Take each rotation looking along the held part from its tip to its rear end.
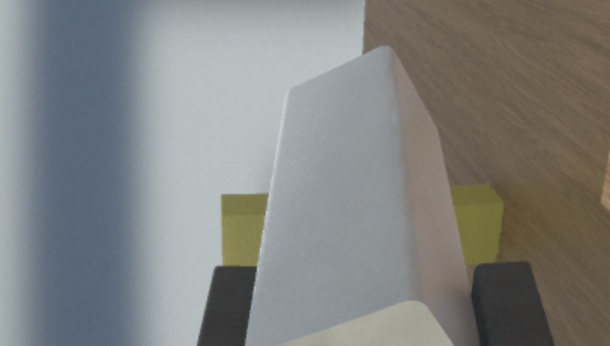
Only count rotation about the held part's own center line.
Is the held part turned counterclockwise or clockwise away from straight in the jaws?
clockwise
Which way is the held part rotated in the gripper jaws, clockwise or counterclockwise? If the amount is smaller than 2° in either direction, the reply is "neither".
clockwise
